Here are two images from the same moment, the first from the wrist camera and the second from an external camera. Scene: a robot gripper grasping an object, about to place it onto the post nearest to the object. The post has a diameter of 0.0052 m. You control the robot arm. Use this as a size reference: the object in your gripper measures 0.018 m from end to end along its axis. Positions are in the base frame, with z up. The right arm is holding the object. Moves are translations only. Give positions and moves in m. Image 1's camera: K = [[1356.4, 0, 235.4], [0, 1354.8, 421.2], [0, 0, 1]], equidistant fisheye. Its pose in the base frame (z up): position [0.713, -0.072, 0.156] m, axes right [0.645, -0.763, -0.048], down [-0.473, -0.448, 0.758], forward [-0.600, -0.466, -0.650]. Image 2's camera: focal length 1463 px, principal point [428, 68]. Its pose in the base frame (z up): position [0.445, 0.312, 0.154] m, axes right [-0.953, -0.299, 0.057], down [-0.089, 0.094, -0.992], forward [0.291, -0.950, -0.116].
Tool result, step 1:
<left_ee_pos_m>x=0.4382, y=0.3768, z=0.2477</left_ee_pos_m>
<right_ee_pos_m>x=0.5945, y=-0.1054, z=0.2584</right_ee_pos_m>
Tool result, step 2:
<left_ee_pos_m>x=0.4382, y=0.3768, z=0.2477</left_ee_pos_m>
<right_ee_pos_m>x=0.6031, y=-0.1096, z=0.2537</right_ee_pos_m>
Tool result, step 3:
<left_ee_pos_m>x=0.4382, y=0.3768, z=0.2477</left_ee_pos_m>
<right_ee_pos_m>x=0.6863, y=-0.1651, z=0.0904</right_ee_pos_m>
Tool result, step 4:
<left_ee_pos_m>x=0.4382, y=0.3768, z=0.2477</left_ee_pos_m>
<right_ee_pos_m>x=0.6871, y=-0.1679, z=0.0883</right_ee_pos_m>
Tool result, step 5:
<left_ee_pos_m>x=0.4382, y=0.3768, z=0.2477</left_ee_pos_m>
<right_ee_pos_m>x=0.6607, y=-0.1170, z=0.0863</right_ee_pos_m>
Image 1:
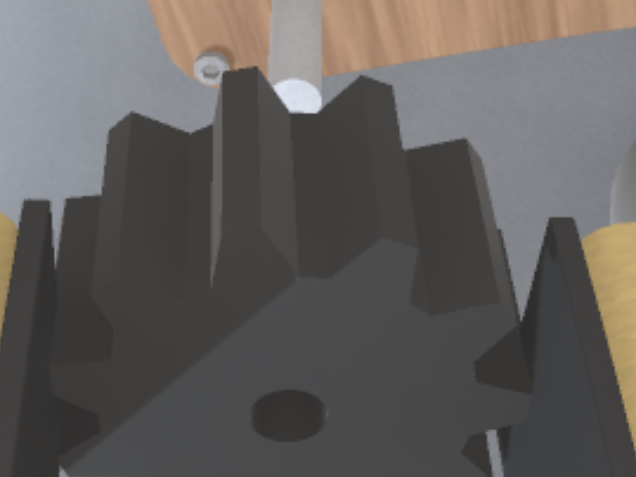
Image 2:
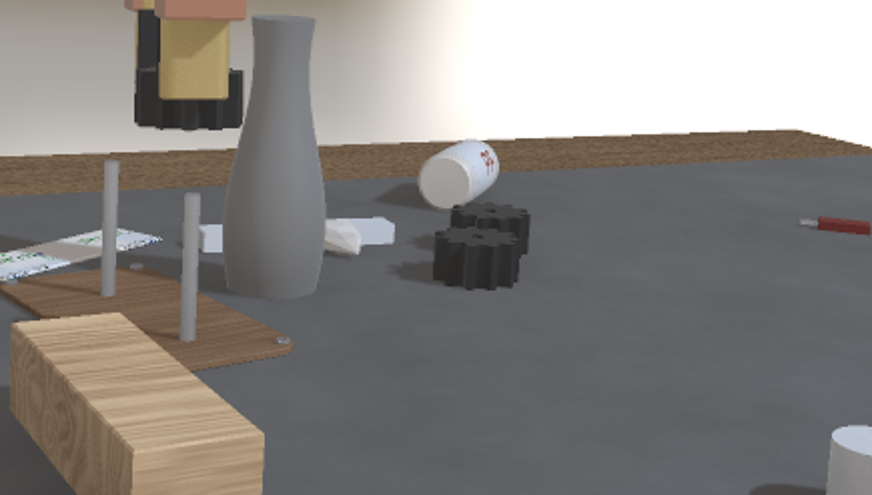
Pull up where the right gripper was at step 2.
x=0.6031, y=-0.1096, z=0.2537
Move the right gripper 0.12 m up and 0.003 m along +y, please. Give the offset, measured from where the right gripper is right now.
x=0.0000, y=0.0030, z=0.1200
